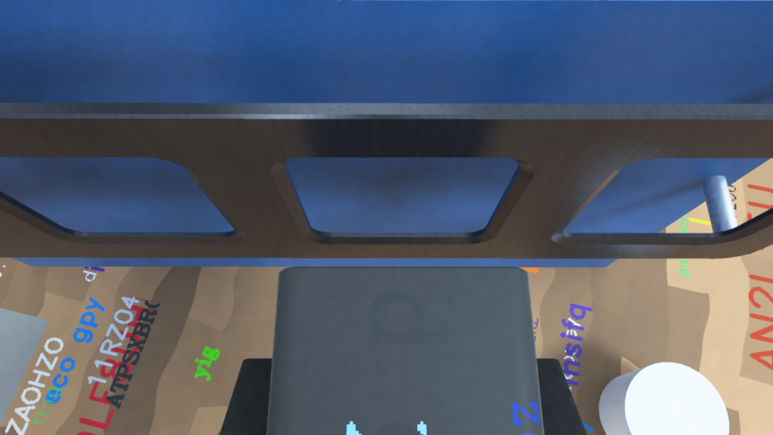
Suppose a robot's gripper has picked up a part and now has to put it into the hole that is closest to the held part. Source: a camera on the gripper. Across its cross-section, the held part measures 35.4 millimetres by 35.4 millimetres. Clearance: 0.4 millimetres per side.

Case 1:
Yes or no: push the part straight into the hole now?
Yes. It's lined up and straight, so guide it straight in.
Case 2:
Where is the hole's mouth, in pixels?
(400, 209)
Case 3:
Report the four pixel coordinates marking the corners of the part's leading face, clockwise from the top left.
(273, 265), (533, 265), (486, 312), (310, 312)
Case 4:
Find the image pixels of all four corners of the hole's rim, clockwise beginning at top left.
(279, 163), (527, 164), (483, 241), (312, 241)
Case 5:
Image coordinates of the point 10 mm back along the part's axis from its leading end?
(401, 354)
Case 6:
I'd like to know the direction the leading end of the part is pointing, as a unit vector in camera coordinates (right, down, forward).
[0.00, -0.94, 0.35]
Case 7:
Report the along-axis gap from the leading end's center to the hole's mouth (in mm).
15.2
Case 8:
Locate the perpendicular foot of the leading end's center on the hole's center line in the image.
(400, 293)
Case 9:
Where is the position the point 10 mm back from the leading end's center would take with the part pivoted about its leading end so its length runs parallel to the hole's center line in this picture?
(401, 354)
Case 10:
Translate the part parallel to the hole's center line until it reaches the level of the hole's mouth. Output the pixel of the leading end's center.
(399, 209)
